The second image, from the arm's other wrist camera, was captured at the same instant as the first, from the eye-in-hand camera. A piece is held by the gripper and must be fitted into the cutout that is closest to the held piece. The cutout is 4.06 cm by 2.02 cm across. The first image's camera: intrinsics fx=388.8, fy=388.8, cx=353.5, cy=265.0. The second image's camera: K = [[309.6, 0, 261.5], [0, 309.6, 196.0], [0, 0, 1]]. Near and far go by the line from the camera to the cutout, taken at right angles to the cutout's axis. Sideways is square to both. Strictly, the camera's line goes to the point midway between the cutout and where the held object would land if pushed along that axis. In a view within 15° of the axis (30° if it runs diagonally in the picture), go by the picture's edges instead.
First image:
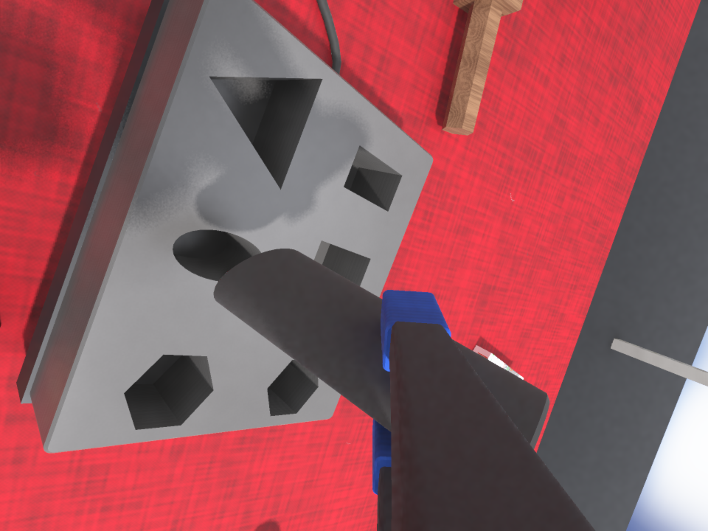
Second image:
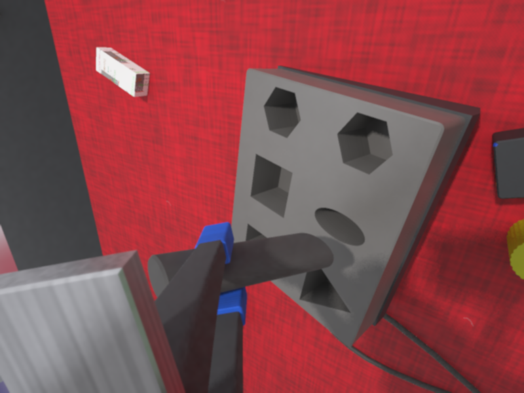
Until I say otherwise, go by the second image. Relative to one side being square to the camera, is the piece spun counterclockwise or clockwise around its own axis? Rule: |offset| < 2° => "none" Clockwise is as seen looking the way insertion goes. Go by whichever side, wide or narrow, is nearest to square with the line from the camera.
Clockwise

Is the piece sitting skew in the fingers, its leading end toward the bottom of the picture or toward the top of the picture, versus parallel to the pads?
Down

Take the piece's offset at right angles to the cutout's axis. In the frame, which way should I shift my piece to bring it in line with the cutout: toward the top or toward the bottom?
top

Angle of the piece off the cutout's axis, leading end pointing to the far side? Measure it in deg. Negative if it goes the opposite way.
-4

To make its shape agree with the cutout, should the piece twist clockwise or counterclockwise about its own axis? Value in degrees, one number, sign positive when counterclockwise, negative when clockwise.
-22

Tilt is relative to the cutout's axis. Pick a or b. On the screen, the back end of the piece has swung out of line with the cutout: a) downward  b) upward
b

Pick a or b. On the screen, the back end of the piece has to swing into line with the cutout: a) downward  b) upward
a
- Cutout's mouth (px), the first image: x=222, y=257
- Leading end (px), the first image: x=261, y=274
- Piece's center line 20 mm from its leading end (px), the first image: x=304, y=302
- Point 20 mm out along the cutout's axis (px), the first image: x=248, y=272
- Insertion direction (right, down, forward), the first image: [-0.68, -0.30, 0.66]
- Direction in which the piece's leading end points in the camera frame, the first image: [-0.79, -0.43, 0.45]
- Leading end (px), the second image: x=311, y=249
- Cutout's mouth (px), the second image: x=338, y=226
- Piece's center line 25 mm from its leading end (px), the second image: x=277, y=256
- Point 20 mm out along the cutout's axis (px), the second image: x=320, y=236
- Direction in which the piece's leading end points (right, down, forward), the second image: [0.85, -0.06, 0.52]
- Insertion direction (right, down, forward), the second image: [0.72, -0.26, 0.65]
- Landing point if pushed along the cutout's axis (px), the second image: x=341, y=231
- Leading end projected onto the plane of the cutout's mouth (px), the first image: x=218, y=248
